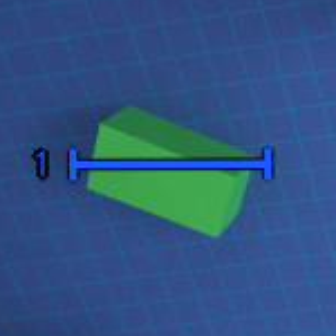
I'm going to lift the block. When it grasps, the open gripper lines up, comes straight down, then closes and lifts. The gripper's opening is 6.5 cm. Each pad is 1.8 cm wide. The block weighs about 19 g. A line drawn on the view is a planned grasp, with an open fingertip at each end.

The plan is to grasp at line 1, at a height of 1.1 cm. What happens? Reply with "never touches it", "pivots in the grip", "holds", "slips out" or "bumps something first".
holds
